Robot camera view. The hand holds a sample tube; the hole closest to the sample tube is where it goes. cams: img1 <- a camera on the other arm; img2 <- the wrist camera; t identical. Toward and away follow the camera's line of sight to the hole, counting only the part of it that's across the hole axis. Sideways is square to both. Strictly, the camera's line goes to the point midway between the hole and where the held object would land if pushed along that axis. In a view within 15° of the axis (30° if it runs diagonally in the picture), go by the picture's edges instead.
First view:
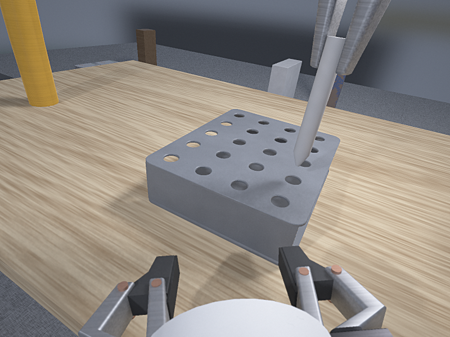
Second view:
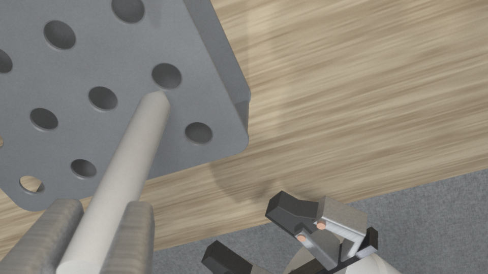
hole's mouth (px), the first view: x=292, y=179
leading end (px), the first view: x=297, y=165
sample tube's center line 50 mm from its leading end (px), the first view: x=316, y=104
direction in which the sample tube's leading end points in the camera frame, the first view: [-0.13, 0.85, 0.51]
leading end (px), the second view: x=160, y=93
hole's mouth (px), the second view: x=166, y=77
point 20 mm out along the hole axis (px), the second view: x=157, y=101
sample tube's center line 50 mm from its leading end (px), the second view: x=129, y=166
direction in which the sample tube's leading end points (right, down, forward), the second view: [0.03, -0.55, 0.84]
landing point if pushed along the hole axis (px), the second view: x=166, y=77
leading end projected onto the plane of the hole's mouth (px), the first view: x=293, y=179

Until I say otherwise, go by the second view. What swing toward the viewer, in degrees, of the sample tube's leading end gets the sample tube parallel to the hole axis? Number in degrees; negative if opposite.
2

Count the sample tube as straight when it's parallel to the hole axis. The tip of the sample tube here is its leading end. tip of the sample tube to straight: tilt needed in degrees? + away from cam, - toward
-2°

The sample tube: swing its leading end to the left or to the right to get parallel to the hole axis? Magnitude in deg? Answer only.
left, 1 deg
